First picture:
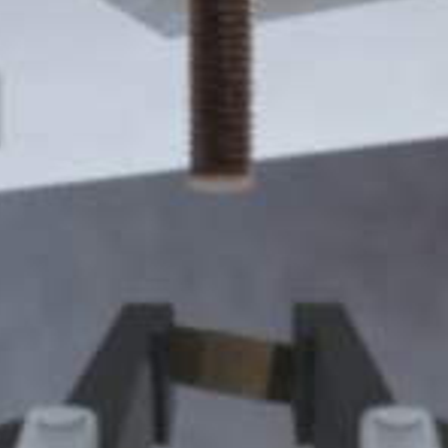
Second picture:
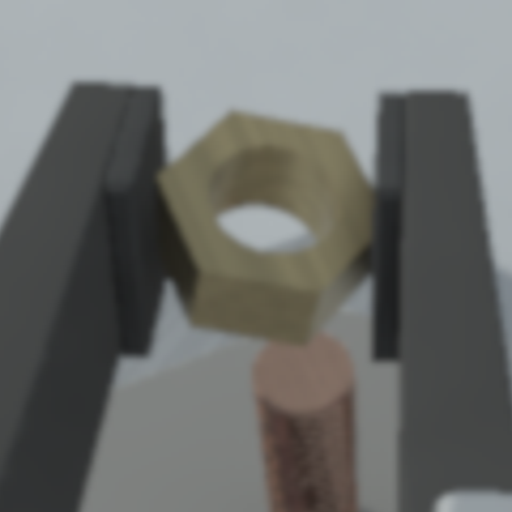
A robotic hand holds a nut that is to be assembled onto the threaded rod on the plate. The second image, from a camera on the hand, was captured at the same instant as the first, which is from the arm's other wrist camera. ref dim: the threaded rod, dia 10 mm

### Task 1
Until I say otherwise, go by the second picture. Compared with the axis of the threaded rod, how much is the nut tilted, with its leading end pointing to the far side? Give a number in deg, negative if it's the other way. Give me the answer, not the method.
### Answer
2

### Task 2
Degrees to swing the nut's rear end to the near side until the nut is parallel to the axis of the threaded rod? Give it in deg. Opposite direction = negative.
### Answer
-2

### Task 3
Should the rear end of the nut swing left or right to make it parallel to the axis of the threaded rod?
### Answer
left

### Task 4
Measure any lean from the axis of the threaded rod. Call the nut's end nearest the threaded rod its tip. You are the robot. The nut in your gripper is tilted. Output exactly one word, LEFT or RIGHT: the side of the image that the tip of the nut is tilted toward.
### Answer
LEFT

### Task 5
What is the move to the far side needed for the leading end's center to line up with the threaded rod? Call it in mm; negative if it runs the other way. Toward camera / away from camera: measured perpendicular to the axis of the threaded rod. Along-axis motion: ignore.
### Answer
1.7

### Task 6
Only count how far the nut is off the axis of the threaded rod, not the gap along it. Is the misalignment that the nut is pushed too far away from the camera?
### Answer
No
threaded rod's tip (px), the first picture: (221, 185)
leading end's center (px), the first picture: (238, 335)
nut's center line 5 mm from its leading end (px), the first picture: (232, 369)
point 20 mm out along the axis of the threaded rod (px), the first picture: (221, 323)
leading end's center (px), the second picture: (260, 257)
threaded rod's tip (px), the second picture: (303, 370)
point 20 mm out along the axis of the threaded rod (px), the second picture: (294, 250)
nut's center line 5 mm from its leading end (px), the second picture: (268, 223)
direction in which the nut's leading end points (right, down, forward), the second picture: [-0.23, 0.58, 0.79]
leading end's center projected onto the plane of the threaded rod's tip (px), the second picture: (274, 388)
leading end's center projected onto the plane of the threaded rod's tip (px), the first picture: (238, 182)

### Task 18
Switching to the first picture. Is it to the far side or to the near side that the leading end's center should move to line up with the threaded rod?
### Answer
far side

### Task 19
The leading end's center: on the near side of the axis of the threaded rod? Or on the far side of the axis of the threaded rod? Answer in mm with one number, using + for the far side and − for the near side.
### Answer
-2.1
